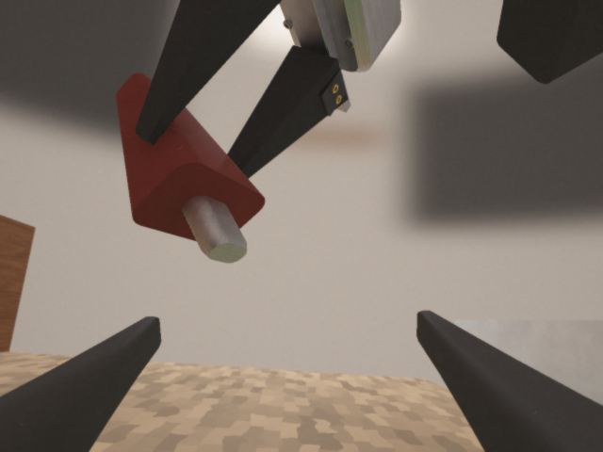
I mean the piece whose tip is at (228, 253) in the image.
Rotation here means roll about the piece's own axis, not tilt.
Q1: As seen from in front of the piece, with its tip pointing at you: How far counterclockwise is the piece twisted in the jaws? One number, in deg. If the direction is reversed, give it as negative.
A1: 14

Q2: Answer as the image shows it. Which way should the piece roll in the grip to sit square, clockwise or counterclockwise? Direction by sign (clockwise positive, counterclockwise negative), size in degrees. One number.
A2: 14

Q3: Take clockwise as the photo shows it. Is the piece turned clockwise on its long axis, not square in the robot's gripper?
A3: No

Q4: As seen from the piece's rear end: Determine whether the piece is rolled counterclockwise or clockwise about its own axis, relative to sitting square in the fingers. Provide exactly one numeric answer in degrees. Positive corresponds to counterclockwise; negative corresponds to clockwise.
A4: -14

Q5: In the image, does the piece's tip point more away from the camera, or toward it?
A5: Toward
